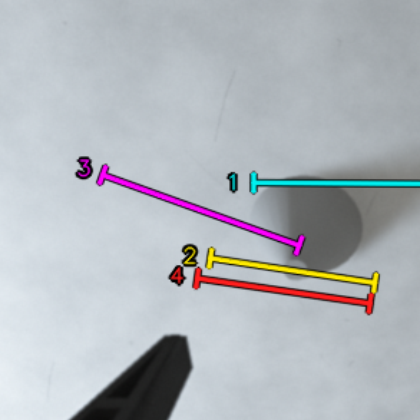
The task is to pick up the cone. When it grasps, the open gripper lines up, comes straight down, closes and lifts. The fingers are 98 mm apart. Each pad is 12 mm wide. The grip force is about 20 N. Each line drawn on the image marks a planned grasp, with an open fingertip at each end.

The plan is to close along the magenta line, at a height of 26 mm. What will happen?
A finger hits the cone on the way in.
